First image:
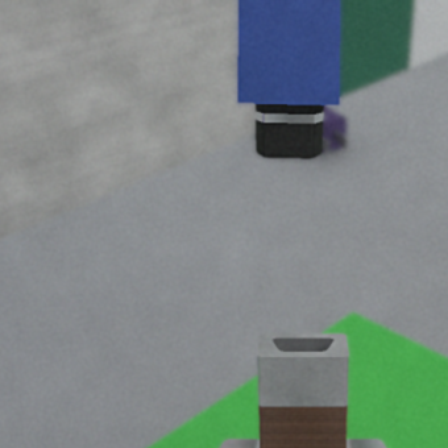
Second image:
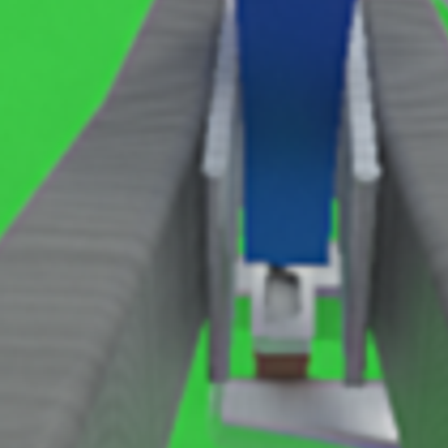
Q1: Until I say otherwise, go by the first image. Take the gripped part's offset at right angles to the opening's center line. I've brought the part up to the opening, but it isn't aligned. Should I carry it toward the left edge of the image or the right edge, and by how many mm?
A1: The right edge, 2 mm
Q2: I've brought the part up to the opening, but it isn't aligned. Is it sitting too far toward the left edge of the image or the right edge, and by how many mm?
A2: The left edge, 2 mm
